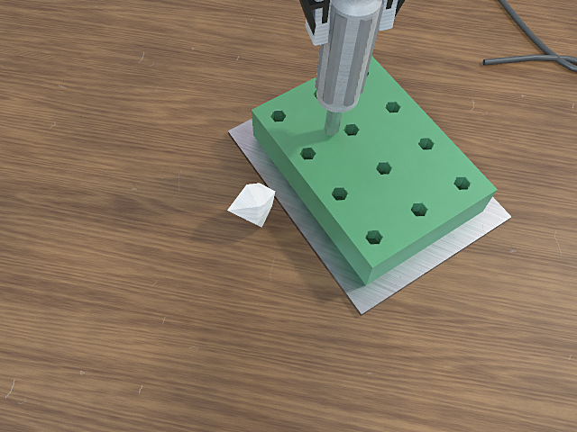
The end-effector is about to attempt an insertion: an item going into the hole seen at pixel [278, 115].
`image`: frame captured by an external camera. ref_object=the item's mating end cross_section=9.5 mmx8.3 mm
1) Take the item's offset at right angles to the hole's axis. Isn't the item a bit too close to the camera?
Yes
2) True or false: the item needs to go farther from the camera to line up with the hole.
True
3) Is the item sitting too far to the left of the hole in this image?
No
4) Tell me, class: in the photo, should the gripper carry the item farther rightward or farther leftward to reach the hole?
It should carry it farther leftward.
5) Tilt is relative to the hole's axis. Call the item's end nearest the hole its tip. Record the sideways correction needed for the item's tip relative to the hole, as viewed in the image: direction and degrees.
Right, 2°
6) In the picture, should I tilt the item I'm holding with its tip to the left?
No
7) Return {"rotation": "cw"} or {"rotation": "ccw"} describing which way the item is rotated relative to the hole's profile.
{"rotation": "cw"}
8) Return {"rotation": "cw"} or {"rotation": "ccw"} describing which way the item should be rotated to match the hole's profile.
{"rotation": "ccw"}
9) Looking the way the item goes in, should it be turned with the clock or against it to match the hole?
Against it
